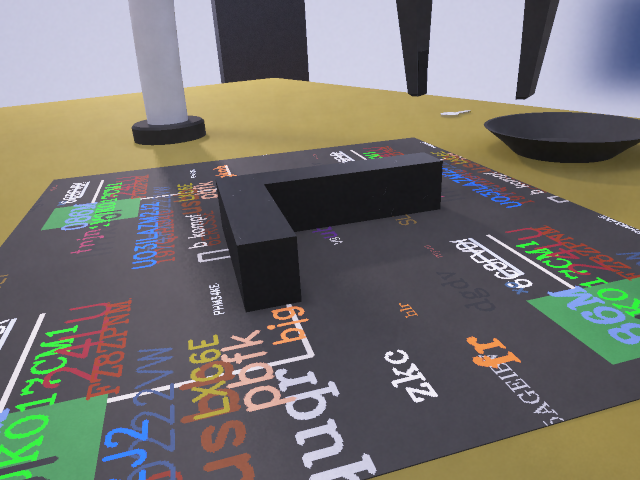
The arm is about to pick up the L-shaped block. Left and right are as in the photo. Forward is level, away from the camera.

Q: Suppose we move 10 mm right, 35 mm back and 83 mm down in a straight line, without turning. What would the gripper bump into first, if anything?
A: The L-shaped block
